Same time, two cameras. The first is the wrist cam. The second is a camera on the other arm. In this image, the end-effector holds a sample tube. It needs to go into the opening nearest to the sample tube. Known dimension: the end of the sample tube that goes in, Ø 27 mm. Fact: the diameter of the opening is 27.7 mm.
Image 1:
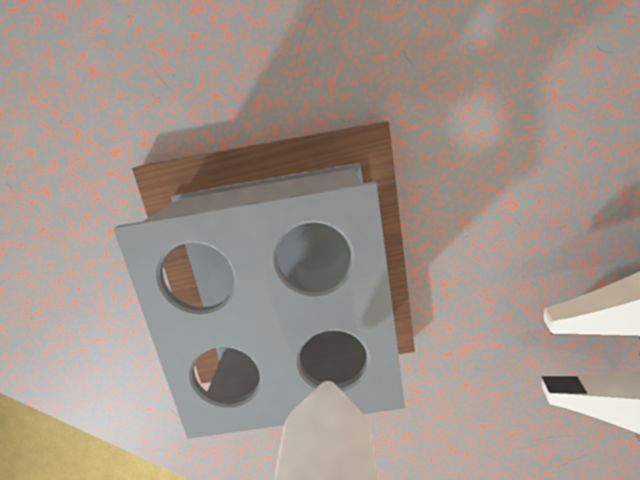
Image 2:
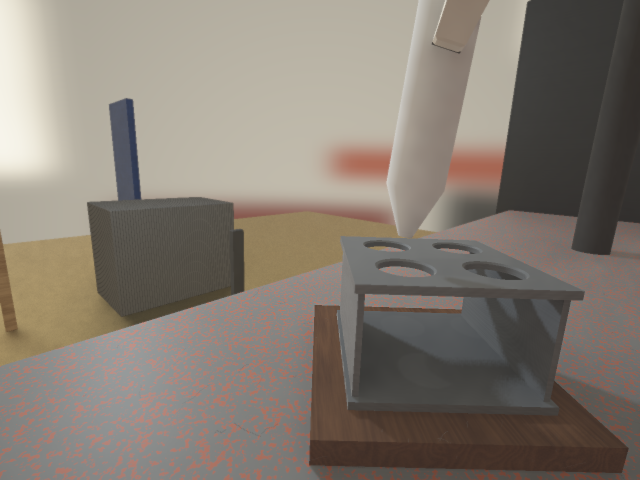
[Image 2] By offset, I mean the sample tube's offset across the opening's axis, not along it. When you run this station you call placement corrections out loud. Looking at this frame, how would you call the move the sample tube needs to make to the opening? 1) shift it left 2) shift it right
2
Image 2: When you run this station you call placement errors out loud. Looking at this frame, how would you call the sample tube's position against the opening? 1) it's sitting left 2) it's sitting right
1
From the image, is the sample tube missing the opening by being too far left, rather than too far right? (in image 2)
Yes
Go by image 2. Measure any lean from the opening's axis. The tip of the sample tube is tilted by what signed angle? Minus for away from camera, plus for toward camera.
+2.5°
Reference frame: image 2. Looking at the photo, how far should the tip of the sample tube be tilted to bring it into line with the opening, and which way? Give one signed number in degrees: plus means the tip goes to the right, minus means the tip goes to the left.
5.5°
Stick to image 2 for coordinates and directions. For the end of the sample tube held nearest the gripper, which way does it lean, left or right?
right
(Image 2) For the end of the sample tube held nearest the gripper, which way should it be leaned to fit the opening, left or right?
left
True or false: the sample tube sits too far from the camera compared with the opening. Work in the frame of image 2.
True
